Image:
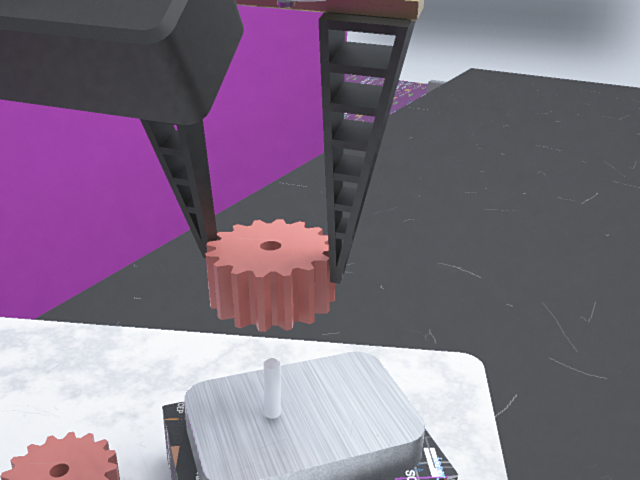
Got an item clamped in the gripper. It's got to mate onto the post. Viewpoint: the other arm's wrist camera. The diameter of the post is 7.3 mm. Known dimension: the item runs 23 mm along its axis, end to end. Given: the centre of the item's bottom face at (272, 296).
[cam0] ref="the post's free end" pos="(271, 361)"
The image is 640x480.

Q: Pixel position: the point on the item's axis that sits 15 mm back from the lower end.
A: (271, 264)
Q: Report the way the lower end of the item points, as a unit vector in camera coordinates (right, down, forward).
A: [0.00, 0.90, 0.44]
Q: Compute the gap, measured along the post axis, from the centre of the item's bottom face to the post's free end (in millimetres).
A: 32.0
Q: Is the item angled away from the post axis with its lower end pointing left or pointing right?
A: Right
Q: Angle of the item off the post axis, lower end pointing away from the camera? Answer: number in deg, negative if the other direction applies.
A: 0
